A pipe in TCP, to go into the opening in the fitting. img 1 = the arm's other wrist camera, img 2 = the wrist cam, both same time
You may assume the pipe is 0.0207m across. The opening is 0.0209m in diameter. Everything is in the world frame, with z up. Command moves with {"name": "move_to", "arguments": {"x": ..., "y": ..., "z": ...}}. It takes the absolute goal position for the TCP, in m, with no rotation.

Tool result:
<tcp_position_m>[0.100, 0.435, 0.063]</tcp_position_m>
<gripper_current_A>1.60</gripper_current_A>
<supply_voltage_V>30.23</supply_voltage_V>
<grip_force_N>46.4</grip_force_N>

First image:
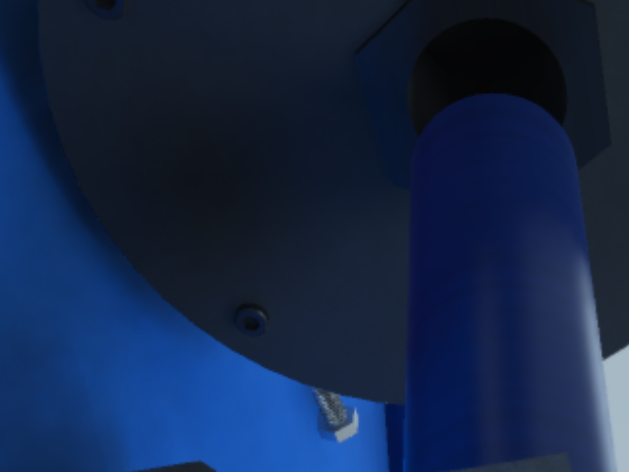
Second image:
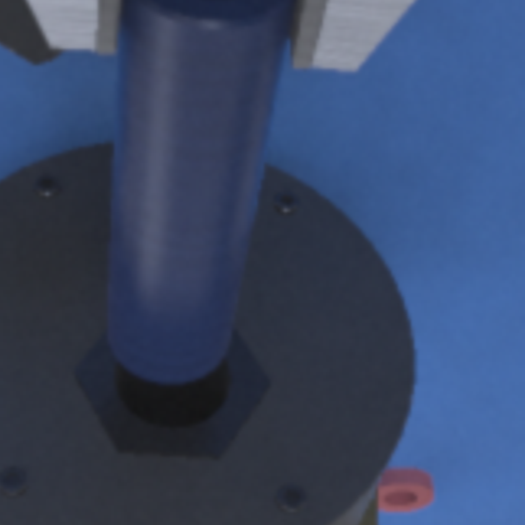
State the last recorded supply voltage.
30.23 V
